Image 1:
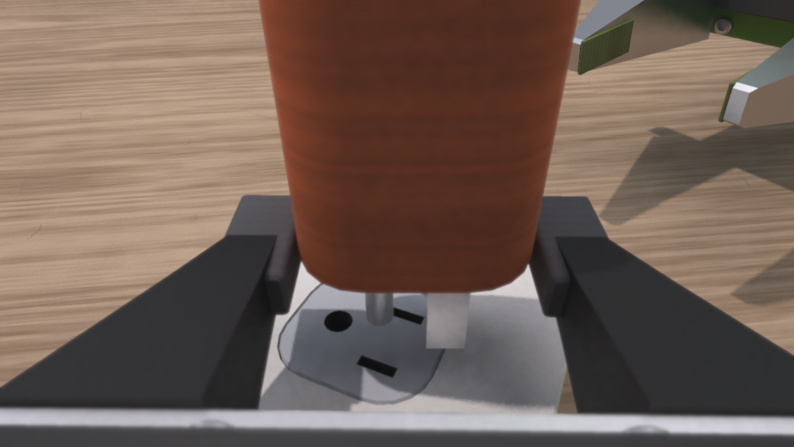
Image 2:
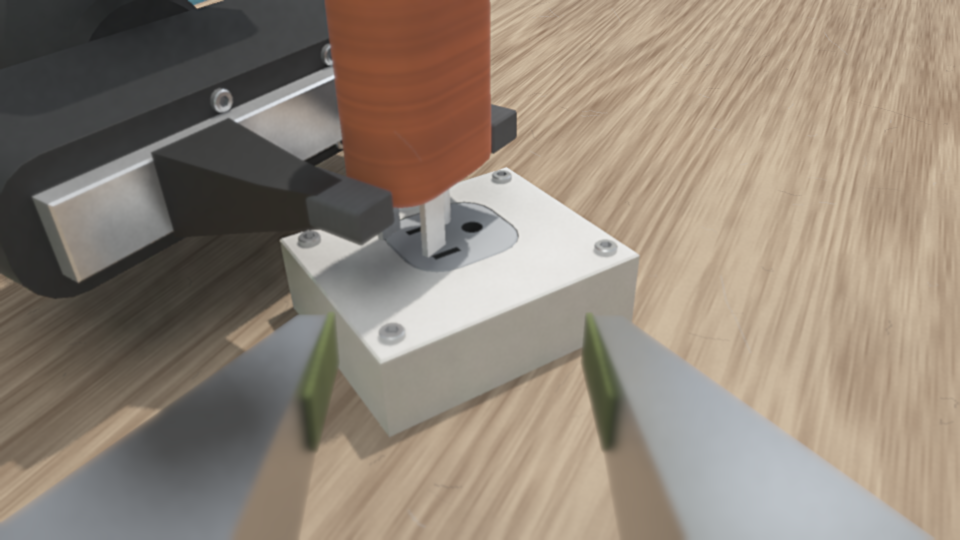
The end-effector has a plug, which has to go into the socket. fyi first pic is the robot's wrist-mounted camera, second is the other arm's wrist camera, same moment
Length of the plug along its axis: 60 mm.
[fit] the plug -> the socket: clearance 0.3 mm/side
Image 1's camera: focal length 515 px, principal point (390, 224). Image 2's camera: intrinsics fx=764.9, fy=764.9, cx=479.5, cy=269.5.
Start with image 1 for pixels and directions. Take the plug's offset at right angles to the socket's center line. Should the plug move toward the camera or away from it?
away

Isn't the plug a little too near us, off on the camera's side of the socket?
Yes

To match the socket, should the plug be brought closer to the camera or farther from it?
Farther

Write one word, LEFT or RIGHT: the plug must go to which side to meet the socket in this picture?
LEFT

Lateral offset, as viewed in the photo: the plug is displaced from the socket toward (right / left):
Right

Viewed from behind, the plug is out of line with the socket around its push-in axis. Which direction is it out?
Counterclockwise
